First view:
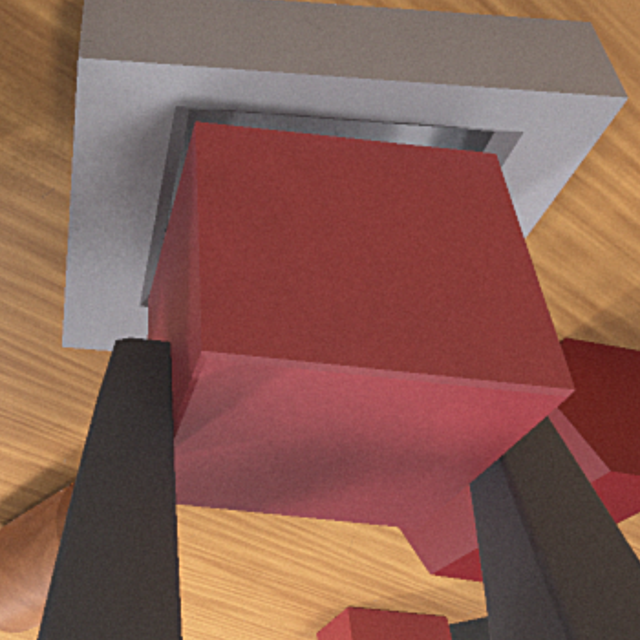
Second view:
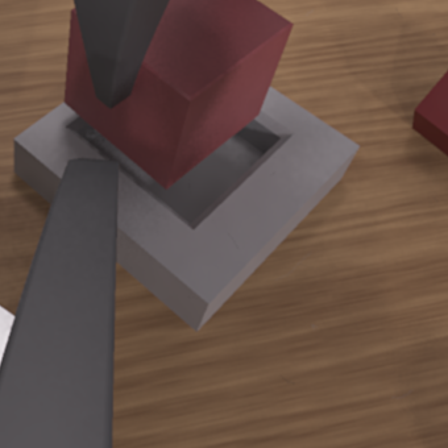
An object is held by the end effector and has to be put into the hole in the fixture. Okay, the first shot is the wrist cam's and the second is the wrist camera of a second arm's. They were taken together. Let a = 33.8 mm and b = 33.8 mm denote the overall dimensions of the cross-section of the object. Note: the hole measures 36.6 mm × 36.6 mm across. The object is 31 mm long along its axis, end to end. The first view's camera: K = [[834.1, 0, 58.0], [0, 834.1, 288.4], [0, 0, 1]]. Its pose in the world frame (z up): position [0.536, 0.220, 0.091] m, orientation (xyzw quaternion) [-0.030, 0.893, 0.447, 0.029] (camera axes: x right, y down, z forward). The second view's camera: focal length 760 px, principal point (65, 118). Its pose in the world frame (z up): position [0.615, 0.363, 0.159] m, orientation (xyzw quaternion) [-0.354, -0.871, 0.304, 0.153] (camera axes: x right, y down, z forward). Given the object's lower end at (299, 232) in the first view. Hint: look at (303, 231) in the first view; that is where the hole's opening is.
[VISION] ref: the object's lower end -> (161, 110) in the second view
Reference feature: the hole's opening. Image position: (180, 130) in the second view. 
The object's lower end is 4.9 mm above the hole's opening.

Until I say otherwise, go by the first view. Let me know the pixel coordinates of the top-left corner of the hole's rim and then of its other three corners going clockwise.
(189, 119), (499, 142), (391, 318), (153, 299)

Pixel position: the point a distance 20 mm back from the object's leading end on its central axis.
(316, 365)

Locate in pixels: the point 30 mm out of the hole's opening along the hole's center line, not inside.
(328, 429)

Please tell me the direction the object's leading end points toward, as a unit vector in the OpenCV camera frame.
[0.08, -0.80, 0.60]

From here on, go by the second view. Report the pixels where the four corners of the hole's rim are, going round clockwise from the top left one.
(76, 127), (170, 55), (283, 133), (192, 219)

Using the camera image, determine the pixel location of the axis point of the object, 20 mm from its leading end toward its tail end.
(174, 52)

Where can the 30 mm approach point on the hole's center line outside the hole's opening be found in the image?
(203, 44)

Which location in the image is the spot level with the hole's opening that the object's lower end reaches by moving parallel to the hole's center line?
(158, 122)

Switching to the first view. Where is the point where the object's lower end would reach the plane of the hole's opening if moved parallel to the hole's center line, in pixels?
(296, 204)

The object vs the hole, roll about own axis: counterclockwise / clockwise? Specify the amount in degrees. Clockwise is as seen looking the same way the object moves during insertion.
2.4 degrees clockwise

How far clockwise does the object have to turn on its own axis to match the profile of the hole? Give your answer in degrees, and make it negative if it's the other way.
-2.4

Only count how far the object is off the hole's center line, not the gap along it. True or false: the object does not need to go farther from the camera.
False

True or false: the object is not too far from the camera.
True

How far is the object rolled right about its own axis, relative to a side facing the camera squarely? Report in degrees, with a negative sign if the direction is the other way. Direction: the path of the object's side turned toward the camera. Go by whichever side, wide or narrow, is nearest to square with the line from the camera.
+21.3
